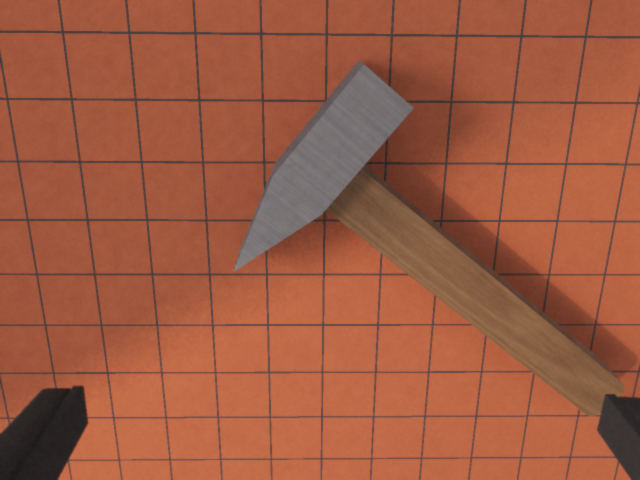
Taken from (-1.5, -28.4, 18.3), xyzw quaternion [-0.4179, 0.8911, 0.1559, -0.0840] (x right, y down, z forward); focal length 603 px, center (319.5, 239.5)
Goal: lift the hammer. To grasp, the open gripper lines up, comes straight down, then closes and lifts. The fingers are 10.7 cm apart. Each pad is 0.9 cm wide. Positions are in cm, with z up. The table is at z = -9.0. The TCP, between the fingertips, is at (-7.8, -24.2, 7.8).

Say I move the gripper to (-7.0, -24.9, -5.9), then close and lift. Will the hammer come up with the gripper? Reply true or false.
false
